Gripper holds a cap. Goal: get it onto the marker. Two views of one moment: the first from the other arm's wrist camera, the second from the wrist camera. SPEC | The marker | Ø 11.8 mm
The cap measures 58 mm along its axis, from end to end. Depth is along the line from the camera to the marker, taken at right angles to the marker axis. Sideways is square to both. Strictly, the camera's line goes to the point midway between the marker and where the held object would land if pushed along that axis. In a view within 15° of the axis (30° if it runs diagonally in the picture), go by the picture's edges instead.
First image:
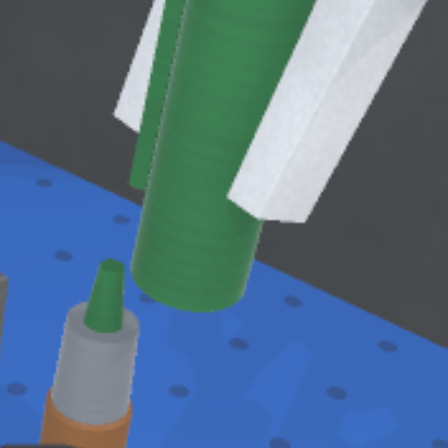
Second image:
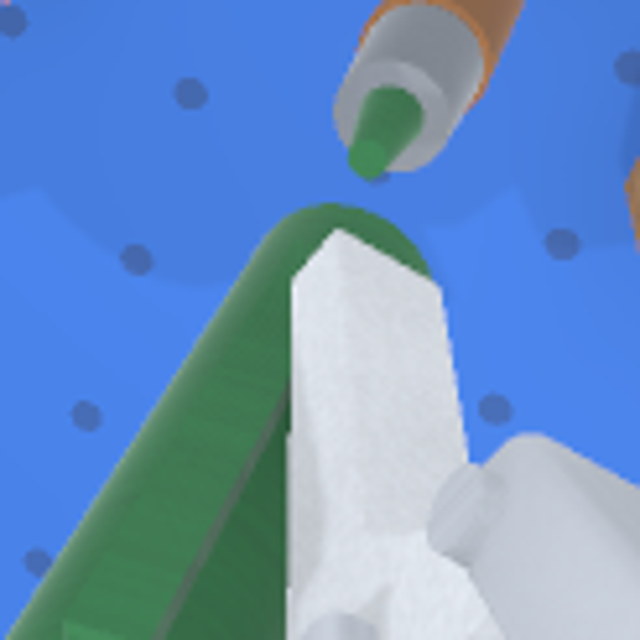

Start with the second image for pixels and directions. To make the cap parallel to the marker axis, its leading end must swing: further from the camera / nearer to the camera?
Further
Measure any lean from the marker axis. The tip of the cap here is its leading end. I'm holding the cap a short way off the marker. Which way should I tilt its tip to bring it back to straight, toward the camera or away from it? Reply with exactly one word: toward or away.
away
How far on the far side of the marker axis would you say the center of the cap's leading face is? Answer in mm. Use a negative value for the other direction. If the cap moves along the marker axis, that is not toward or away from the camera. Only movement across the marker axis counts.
10.6
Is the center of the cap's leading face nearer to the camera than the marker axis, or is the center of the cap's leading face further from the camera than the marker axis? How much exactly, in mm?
Further, 10.6 mm
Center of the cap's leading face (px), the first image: (187, 278)
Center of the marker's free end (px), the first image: (112, 265)
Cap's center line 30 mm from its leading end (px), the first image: (233, 82)
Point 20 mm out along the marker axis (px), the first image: (133, 138)
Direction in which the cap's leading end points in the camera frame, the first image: [-0.11, 0.80, 0.60]
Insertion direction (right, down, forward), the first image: [-0.09, 0.82, 0.57]
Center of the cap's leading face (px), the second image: (343, 288)
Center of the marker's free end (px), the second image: (367, 159)
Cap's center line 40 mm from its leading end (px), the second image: (183, 591)
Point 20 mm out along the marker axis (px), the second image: (307, 265)
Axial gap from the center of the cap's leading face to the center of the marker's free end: 2.2 mm
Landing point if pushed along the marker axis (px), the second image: (349, 277)
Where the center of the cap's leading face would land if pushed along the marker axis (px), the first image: (184, 292)
